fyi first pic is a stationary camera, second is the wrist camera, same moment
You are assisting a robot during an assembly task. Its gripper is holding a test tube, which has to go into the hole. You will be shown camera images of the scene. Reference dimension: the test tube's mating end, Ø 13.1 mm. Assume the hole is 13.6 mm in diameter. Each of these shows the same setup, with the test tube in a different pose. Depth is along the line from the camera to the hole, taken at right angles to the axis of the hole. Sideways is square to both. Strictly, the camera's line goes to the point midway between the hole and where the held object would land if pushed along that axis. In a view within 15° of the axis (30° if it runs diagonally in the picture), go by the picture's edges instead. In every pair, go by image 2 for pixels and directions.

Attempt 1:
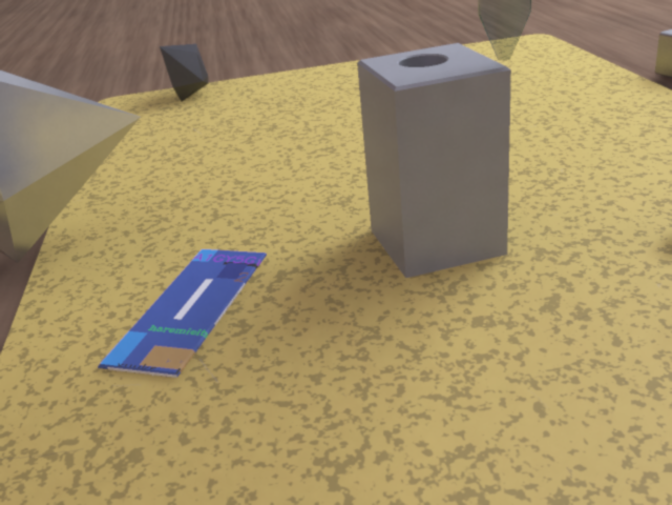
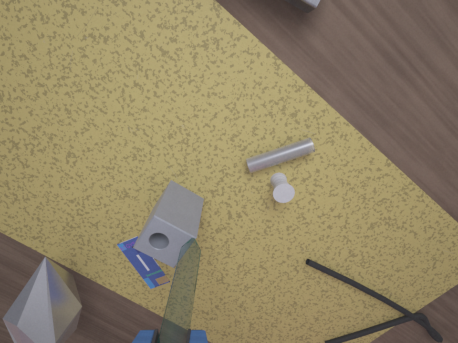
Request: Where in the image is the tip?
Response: (192,239)

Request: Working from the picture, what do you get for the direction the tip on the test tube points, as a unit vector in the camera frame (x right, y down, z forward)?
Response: [0.00, -0.40, 0.92]

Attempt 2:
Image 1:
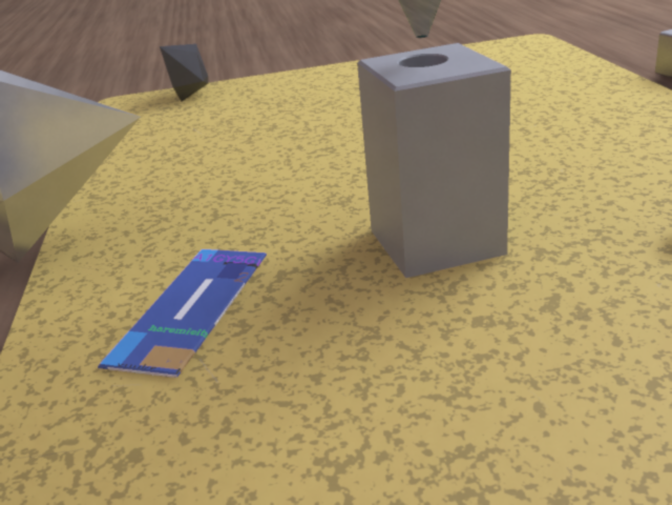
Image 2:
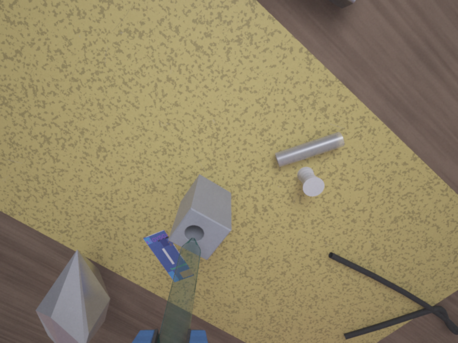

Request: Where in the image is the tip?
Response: (192,239)

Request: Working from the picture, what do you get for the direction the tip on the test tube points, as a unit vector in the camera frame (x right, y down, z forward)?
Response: [0.00, -0.40, 0.92]

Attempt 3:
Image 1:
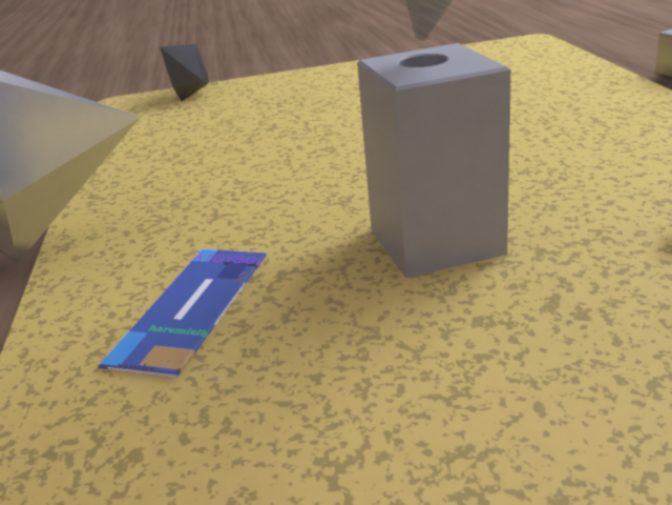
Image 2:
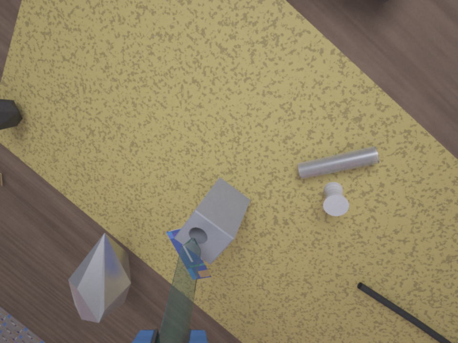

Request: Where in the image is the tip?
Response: (192,239)

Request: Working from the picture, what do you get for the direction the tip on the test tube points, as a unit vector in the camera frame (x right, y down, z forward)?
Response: [0.00, -0.40, 0.92]
